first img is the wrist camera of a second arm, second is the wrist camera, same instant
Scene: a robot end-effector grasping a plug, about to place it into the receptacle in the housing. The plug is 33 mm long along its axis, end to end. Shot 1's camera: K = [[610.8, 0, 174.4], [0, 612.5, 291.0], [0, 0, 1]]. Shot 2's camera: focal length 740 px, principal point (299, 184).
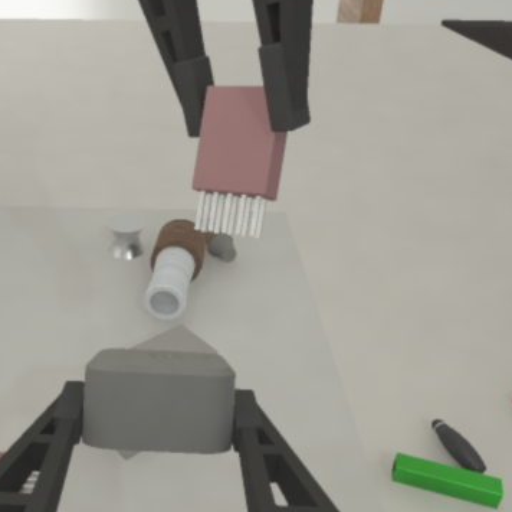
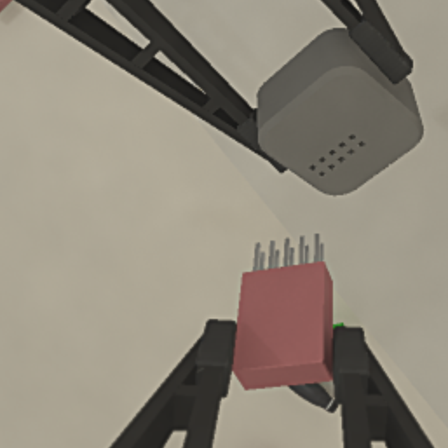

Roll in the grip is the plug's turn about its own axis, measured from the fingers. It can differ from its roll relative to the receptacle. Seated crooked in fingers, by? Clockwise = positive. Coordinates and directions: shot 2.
-18°

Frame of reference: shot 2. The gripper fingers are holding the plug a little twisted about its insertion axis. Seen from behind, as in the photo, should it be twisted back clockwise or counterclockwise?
Clockwise

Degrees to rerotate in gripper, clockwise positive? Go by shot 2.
+18°

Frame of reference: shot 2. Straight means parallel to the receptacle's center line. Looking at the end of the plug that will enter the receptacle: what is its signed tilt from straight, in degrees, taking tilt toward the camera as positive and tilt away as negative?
3°

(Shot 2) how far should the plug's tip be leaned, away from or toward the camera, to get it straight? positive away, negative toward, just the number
+3°

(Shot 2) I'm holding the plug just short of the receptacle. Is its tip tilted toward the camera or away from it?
Toward the camera.

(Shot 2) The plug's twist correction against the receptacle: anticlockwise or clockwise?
The twist correction is anticlockwise.

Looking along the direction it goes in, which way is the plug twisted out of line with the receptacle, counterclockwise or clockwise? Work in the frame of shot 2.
It's twisted 29° clockwise out of line.

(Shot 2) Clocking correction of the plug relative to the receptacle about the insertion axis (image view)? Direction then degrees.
CCW 29 deg

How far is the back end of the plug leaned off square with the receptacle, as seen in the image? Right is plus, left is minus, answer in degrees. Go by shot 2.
-6°

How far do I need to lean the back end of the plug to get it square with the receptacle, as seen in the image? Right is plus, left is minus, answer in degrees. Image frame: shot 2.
6°

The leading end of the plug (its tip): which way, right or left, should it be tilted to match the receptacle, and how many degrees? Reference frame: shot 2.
Left, 6°

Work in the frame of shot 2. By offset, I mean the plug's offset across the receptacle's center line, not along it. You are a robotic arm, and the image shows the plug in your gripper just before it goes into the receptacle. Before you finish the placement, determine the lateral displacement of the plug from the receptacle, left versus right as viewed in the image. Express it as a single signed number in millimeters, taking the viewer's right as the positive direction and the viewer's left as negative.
-13.6 mm

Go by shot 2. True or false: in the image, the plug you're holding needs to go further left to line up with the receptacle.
False

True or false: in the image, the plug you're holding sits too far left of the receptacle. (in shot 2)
True

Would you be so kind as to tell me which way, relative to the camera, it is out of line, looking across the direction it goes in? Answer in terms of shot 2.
Toward the camera

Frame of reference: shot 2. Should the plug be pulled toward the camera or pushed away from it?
pushed

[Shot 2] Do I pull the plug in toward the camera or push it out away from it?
Push it out away from the camera, 1.9 mm.
